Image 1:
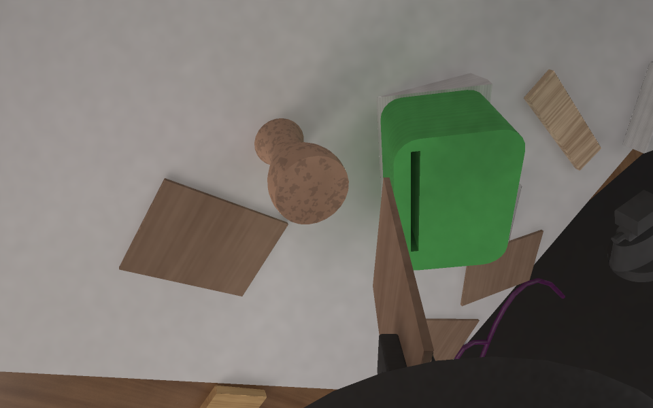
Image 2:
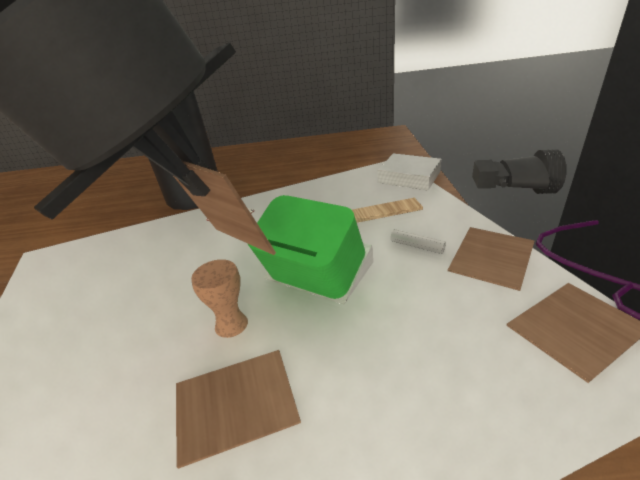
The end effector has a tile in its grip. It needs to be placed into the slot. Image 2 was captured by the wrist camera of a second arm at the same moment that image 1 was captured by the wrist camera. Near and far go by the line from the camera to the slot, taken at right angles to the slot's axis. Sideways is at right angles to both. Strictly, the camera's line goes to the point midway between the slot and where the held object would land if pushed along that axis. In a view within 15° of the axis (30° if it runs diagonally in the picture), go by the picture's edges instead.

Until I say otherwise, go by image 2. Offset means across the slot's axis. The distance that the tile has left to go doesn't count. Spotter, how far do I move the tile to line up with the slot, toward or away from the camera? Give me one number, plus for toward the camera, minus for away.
-3.3 mm

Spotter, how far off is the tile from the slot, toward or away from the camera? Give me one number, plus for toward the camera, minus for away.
+3.3 mm

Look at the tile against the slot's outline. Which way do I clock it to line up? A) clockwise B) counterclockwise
B

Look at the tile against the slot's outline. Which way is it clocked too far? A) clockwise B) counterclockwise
A

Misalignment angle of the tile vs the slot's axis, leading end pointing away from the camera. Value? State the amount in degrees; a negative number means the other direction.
0

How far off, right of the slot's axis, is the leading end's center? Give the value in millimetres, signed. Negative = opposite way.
-20.8

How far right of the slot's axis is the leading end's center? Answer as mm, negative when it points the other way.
-20.8

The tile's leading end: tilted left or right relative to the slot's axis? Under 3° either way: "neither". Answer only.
neither

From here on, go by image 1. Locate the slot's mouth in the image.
(415, 205)

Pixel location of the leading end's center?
(380, 236)

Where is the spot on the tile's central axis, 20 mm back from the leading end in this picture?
(386, 273)

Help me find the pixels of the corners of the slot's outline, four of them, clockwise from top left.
(410, 151), (420, 150), (418, 250), (410, 251)

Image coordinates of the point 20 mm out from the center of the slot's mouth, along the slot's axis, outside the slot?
(423, 233)

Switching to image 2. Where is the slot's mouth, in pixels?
(283, 245)

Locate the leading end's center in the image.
(244, 240)

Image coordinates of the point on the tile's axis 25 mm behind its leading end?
(227, 217)

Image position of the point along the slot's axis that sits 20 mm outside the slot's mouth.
(273, 229)

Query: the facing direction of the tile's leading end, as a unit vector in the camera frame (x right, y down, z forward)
[0.26, 0.58, 0.77]

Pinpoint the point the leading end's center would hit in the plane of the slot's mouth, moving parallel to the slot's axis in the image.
(261, 264)

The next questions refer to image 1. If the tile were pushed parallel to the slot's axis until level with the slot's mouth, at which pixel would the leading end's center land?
(372, 194)
